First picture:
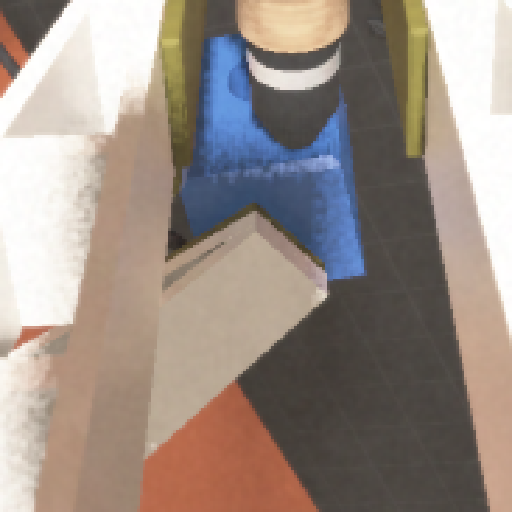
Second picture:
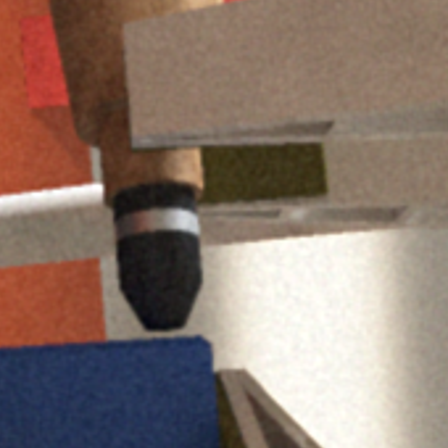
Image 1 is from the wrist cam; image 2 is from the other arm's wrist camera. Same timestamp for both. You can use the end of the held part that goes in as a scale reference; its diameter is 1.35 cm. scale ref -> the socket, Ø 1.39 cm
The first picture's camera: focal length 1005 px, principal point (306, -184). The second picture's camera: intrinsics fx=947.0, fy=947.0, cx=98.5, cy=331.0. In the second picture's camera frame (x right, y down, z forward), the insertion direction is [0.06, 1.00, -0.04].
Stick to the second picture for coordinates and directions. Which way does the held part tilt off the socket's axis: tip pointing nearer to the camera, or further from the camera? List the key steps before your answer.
Tip at (164, 327)
50 mm back along its center line: (139, 38)
If it were straight, that would be at (144, 17)
The difference has a component of 17.6 px further from the camera
At about 2.21 px/mm, that's 17.6 / 2.21 = 8.0 mm
Its tail end leans asin(8.0 / 50) = 9° that way, so its tip points nearer to the camera
Final answer: nearer

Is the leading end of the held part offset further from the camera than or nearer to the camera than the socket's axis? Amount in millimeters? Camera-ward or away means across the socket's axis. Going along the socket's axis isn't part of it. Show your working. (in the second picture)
The second picture: tip at (164, 327), socket at (52, 346)
The first picture: tip at (296, 134), socket at (267, 74)
Let g be the gap along the axis, d the offset away from the second picture's camera, and s the offset to the right in the second picture
s ≈ 17.6 mm
In the second picture it looks 1.9 mm out along the axis: 1.0 g - 0.03 d = 1.9
In the first picture it looks 2.1 mm across the axis (right is positive): 0.98 d - 0.18 s = 2.1
Solving: g = 2.1 mm, d = 5.4 mm
Final answer: further, 5.4 mm

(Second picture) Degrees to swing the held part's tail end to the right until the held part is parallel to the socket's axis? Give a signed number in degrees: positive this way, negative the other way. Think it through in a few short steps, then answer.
Tip at (164, 327)
50 mm back along its center line: (139, 38)
If it were straight, that would be at (144, 17)
The difference has a component of 4.3 px to the left
At about 6.08 px/mm, that's 4.3 / 6.08 = 0.7 mm
Its tail end leans asin(0.7 / 50) = 1° that way, so its tip points to the right
Final answer: 1

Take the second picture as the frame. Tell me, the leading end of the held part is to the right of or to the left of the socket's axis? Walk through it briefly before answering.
Tip at (164, 327), socket at (52, 346)
Gap along the axis ≈ 2.0 mm
Pushed straight in, it lands at (165, 340)
Its miss has a component of 113.2 px to the right
Scale that way ≈ 6.44 px/mm
Offset = 113.2 / 6.44 = 17.6 mm
Final answer: right
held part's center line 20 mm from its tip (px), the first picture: (293, 27)
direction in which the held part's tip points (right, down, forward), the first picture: [0.02, 0.91, 0.42]
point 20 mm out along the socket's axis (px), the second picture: (44, 216)
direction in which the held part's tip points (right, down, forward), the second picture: [0.07, 0.98, -0.20]
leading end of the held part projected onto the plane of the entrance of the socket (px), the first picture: (298, 144)

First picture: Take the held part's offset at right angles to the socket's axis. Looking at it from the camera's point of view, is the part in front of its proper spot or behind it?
front

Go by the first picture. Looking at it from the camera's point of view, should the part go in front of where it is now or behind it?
behind
